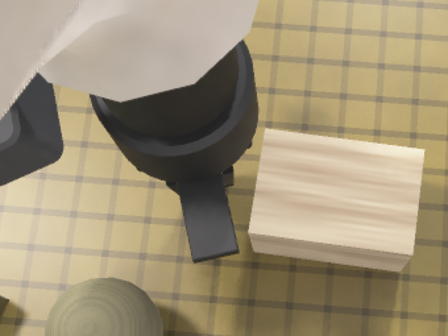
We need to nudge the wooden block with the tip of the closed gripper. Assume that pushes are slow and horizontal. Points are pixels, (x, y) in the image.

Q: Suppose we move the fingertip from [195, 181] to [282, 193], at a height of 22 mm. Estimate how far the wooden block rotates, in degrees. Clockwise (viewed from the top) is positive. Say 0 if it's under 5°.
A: 0

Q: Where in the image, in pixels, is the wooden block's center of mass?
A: [335, 203]

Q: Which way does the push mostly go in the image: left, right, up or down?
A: right
